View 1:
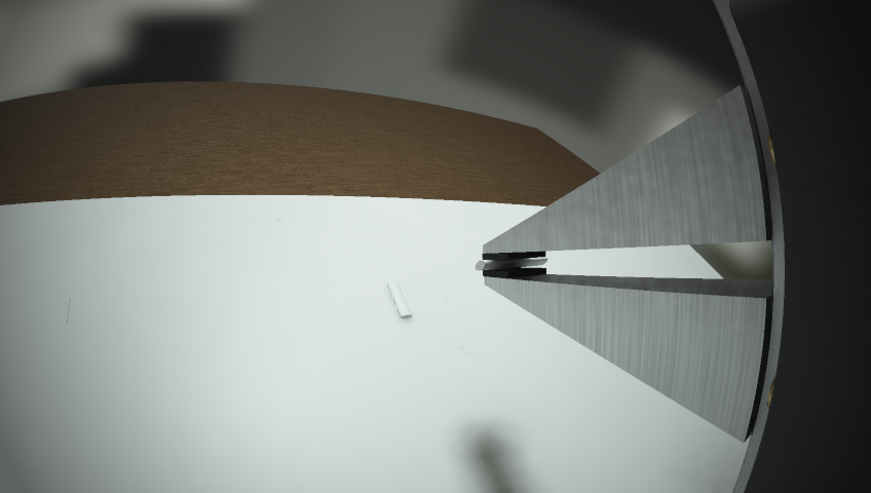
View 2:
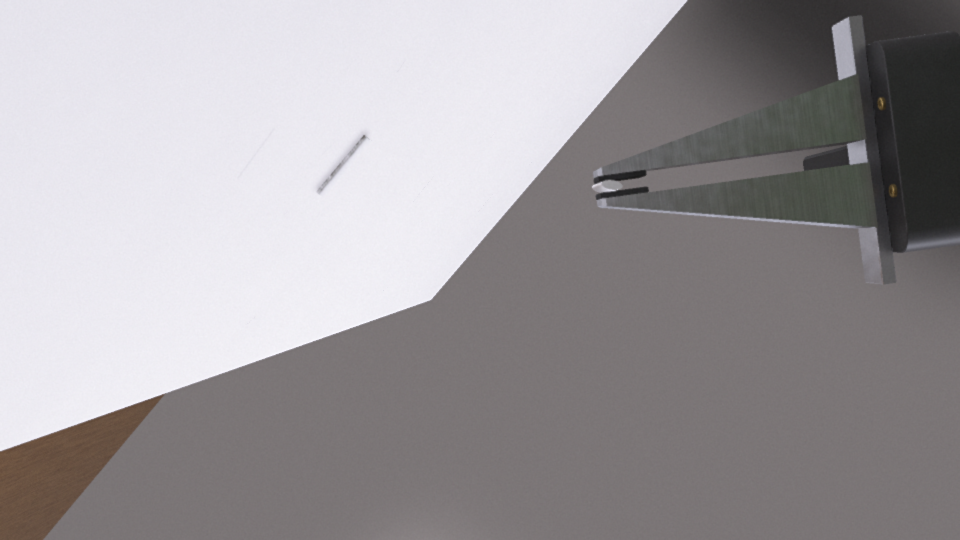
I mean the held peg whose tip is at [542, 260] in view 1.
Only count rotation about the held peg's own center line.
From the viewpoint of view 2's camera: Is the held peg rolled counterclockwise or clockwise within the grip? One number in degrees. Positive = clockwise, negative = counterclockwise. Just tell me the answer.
16
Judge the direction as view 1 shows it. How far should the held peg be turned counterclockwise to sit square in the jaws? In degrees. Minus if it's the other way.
-16
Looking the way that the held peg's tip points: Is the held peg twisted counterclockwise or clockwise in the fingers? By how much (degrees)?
16 degrees counterclockwise
